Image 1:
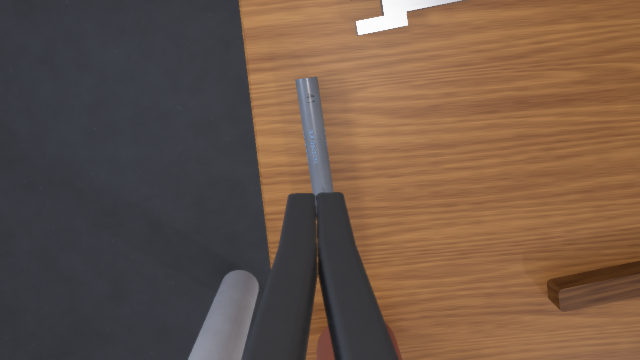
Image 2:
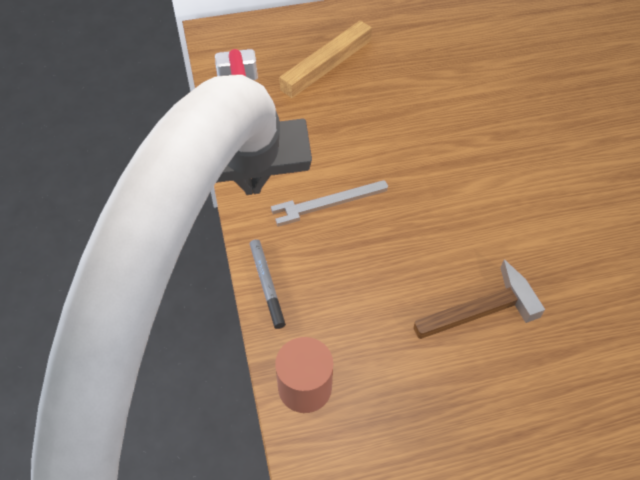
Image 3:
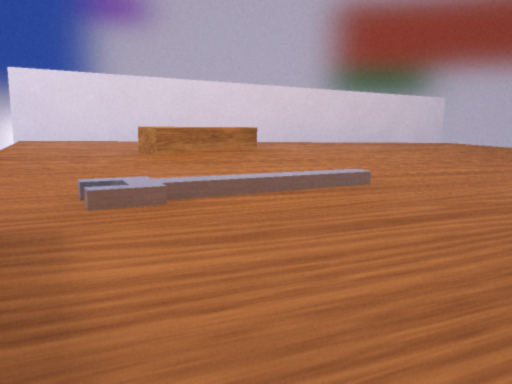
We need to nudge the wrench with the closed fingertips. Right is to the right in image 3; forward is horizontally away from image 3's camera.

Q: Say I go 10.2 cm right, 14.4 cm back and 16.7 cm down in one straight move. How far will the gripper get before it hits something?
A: About 18.9 cm
